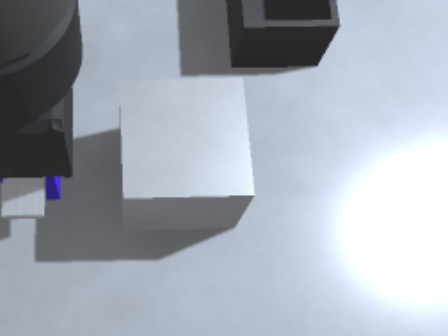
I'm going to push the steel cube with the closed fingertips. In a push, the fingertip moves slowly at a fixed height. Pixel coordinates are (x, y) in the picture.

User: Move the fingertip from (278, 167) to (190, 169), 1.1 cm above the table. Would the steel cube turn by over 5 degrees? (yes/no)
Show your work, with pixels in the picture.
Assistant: In the picture, it goes mostly left.
The center of mass is at (179, 157). Projected to the push's height, it's at (176, 170).
The push's line passes through the center of mass.
Pushing left, through the center of mass, slides it with almost no turn.
Answer: no
